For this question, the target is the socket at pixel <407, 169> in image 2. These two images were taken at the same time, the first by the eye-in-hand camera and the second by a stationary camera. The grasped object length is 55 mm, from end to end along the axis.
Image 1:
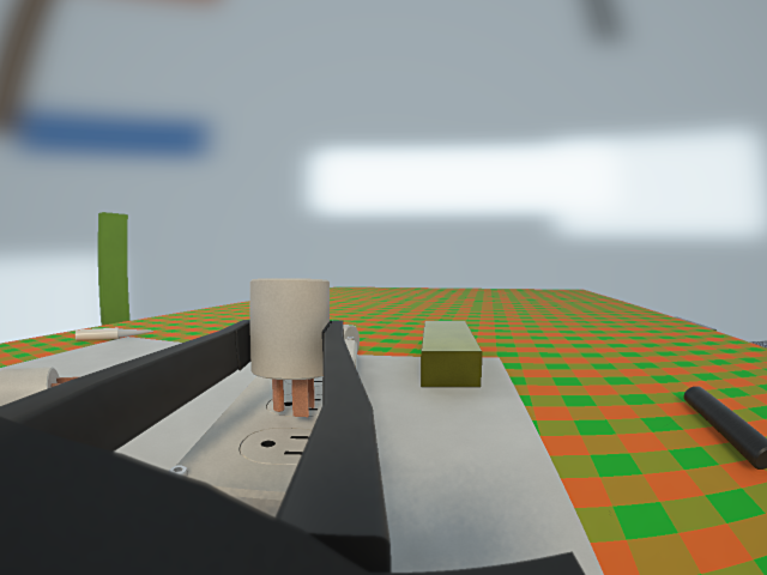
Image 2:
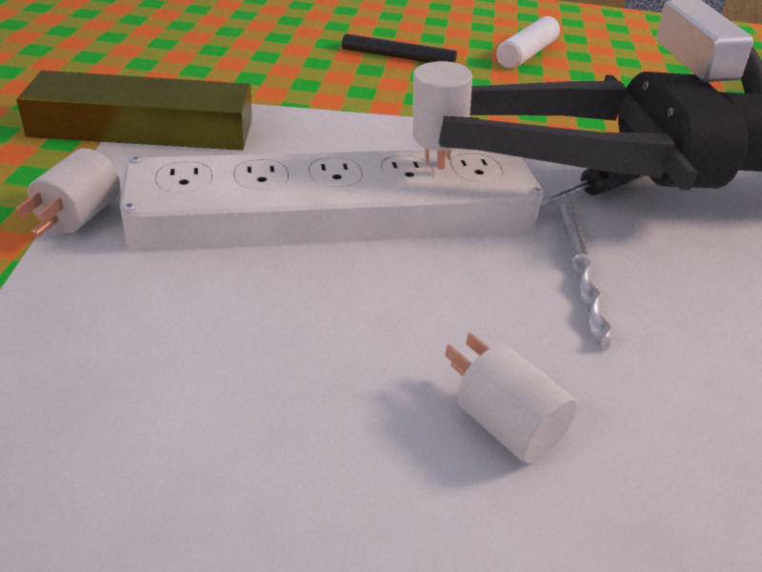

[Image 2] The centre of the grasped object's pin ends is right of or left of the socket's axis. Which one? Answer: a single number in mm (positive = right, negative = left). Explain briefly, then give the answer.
Tip at [439, 163], socket at [407, 169]
Gap along the axis ≈ 3.8 mm
Pushed straight in, it lands at [438, 168]
Its miss has a component of 30.6 px right
Scale that way ≈ 1.72 px/mm
Offset = 30.6 / 1.72 = 17.8 mm
Answer: 17.8

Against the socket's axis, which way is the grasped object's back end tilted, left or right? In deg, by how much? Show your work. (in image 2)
Tip at [439, 163]
50 mm back along its center line: [442, 81]
If it were straight, that would be at [450, 81]
The difference has a component of 8.2 px left
At about 1.86 px/mm, that's 8.2 / 1.86 = 4.4 mm
Its back end leans asin(4.4 / 50) = 5° that way, so its tip points right
Answer: 5 degrees left

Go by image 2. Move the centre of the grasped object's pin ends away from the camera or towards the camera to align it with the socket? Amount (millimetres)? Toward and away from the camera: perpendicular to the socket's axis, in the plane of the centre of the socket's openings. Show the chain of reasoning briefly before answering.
Image 2: tip at [439, 163], socket at [407, 169]
Image 1: tip at [292, 411], socket at [300, 404]
Let g be the gap along the axis, d the offset away from image 2's camera, and s the offset to the right in image 2
s ≈ 17.7 mm
In image 2 it looks 5.5 mm out along the axis: 0.87 g + 0.5 d - 0.01 s = 5.5
In image 1 it looks -3.7 mm across the axis (right is positive): 0.89 d - 0.46 s = -3.7
Solving: g = 3.7 mm, d = 5.0 mm
Answer: 5.0 mm towards

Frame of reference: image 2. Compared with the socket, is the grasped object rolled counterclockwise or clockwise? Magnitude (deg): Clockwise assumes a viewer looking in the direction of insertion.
3 degrees clockwise

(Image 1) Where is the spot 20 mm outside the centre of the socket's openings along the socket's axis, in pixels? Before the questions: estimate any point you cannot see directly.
[298, 363]

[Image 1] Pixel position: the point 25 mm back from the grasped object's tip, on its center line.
[290, 352]

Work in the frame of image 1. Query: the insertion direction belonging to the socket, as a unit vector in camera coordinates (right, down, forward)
[0.01, 1.00, 0.06]

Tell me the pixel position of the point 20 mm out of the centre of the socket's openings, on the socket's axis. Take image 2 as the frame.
[410, 138]

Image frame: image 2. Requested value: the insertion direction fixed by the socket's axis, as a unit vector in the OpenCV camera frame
[-0.07, 0.78, 0.62]

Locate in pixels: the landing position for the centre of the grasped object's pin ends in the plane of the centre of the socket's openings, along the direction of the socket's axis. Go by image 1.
[293, 419]
